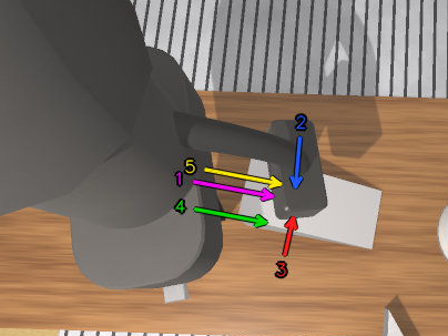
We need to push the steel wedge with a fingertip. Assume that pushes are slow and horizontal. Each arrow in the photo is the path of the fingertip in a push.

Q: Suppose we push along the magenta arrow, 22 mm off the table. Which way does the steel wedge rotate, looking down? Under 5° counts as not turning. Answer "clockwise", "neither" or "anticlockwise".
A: neither
